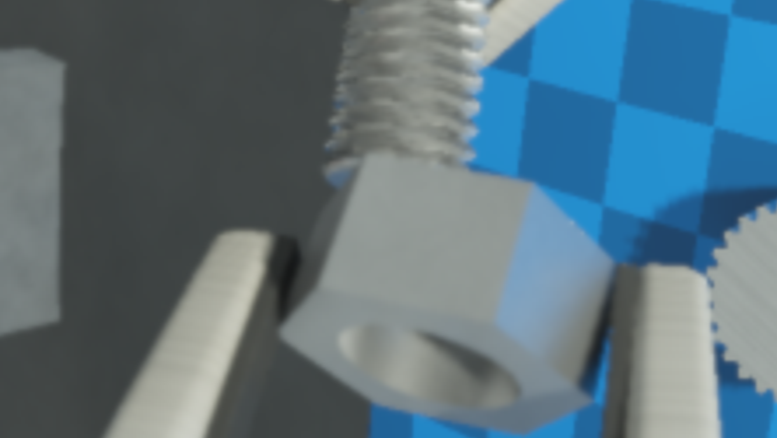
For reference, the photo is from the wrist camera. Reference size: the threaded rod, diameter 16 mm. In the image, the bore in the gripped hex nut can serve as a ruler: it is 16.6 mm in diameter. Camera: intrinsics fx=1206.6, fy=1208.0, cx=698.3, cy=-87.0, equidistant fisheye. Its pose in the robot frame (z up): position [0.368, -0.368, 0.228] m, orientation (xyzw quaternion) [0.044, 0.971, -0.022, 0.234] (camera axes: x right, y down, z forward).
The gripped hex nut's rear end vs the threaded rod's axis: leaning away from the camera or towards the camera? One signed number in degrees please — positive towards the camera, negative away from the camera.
+16
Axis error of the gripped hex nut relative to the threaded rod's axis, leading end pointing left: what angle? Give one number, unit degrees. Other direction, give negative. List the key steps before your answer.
Leading end at [467, 239]
10 mm back along its center line: [439, 333]
If it were straight, that would be at [458, 344]
The difference has a component of 20.0 px left
At about 11.07 px/mm, that's 20.0 / 11.07 = 1.8 mm
Its rear end leans asin(1.8 / 10) = 10° that way, so its leading end points right
Final answer: -10
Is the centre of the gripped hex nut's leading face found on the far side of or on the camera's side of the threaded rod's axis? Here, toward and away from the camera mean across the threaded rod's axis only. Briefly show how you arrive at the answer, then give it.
Leading end at [467, 239], threaded rod at [396, 188]
Gap along the axis ≈ 6.7 mm
Pushed straight on, it lands at [474, 171]
Its miss has a component of 27.2 px towards the camera
Scale that way ≈ 2.39 px/mm
Offset = 27.2 / 2.39 = 11.4 mm
Final answer: camera's side
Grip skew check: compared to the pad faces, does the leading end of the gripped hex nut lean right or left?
right
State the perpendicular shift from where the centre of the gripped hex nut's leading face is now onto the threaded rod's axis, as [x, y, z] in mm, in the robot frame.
[13.0, 2.7, -3.0]
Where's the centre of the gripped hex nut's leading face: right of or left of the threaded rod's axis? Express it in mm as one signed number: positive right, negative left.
+7.5
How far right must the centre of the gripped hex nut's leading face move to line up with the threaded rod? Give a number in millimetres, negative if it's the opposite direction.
-7.5
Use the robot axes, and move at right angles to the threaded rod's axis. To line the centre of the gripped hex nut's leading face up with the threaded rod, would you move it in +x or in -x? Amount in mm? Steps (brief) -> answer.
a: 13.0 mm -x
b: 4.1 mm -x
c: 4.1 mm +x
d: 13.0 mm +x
Move right ≈ -7.5 mm, along [-0.76, 0.20, -0.61]
Move away from the camera ≈ 11.4 mm, along [0.64, 0.37, -0.67]
x: -7.5 × -0.76 + 11.4 × 0.64 = 13.0 mm
Final answer: d
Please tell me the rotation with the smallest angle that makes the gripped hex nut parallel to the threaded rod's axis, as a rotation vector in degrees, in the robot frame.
[-19, -1, -2]
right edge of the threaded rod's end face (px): [465, 197]
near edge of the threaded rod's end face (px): [395, 171]
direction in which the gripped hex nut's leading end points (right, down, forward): [0.15, -0.70, 0.70]
